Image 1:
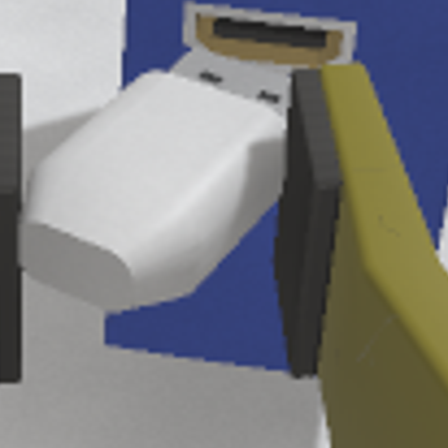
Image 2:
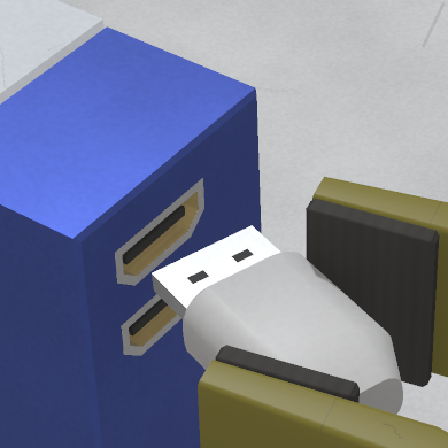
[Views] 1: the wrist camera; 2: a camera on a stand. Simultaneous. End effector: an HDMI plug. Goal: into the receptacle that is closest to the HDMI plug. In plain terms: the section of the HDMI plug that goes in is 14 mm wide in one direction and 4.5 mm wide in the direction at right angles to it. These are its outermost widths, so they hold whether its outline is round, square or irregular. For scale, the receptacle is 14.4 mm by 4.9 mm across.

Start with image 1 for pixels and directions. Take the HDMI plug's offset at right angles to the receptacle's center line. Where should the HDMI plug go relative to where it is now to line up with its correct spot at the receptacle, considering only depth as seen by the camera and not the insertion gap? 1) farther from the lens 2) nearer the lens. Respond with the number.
2

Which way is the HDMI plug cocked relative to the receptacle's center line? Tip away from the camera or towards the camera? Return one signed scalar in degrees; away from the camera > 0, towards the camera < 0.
1

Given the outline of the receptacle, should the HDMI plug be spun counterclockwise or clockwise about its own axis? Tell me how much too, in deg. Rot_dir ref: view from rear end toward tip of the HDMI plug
1° clockwise

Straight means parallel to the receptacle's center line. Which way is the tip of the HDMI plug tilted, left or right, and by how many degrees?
Right, 21 degrees

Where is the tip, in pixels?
(259, 85)

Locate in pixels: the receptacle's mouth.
(267, 42)

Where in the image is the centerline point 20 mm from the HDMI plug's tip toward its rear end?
(152, 191)

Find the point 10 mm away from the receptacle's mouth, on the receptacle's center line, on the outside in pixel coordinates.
(255, 101)

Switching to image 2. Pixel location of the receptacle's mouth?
(161, 237)

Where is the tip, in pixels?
(202, 262)

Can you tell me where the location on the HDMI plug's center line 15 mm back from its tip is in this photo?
(272, 329)

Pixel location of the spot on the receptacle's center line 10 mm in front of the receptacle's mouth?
(228, 268)

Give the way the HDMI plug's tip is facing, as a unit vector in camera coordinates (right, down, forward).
[-0.60, -0.46, 0.66]

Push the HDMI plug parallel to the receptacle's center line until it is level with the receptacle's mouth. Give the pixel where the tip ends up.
(161, 243)

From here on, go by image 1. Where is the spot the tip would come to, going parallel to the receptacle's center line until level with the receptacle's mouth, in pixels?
(266, 49)
